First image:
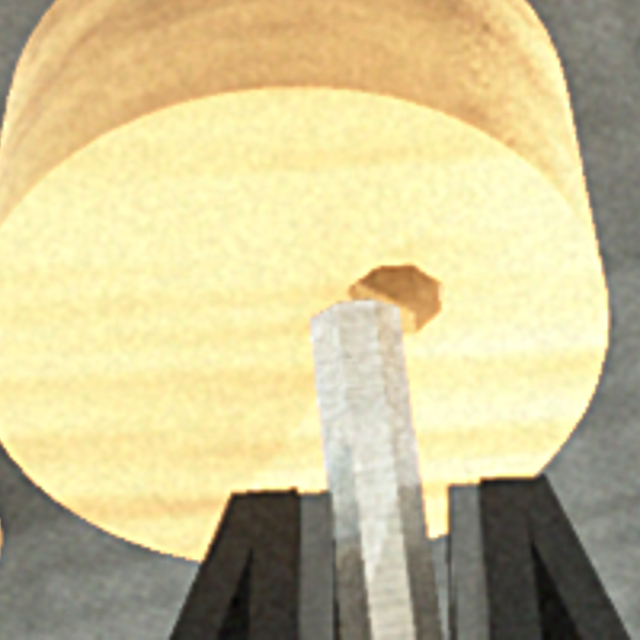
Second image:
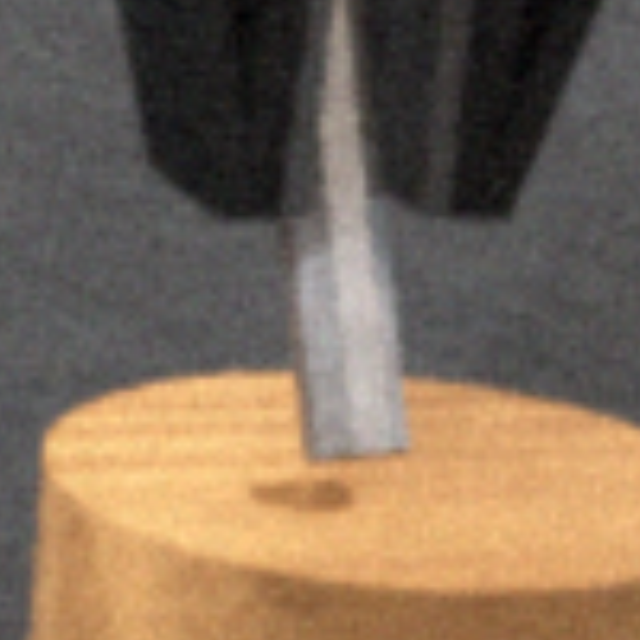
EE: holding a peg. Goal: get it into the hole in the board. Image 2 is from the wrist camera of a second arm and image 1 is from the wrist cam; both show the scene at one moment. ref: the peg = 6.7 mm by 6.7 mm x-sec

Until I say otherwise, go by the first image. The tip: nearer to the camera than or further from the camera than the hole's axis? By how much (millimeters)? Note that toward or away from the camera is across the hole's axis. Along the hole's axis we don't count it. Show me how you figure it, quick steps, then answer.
The first image: tip at (354, 317), hole at (395, 303)
The second image: tip at (357, 458), hole at (301, 493)
Let g be the gap along the axis, d the offset away from the first image's camera, and s the offset to the right in the first image
s ≈ -3.2 mm
In the first image it looks 0.8 mm out along the axis: 0.68 g + 0.73 d + 0.01 s = 0.8
In the second image it looks 2.7 mm out along the axis: 0.95 g + 0.28 d - 0.12 s = 2.7
Solving: g = 2.9 mm, d = -1.6 mm
=> nearer, 1.6 mm
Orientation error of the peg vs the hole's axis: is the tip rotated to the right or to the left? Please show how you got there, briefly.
Tip at (354, 317)
20 mm back along its center line: (386, 592)
If it were straight, that would be at (363, 535)
The difference has a component of 19.2 px to the right
At about 14.98 px/mm, that's 19.2 / 14.98 = 1.3 mm
Its back end leans asin(1.3 / 20) = 4° that way, so its tip points to the left
=> left
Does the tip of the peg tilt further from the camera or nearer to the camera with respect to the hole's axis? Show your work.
Tip at (354, 317)
20 mm back along its center line: (386, 592)
If it were straight, that would be at (363, 535)
The difference has a component of 76.3 px further from the camera
At about 10.45 px/mm, that's 76.3 / 10.45 = 7.3 mm
Its back end leans asin(7.3 / 20) = 21° that way, so its tip points nearer to the camera
=> nearer
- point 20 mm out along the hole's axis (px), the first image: (409, 513)
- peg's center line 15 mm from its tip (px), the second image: (333, 239)
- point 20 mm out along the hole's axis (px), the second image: (328, 208)
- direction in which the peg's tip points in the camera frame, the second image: [0.11, 0.99, 0.03]
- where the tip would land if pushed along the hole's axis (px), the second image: (353, 499)
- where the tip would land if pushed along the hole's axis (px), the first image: (353, 290)
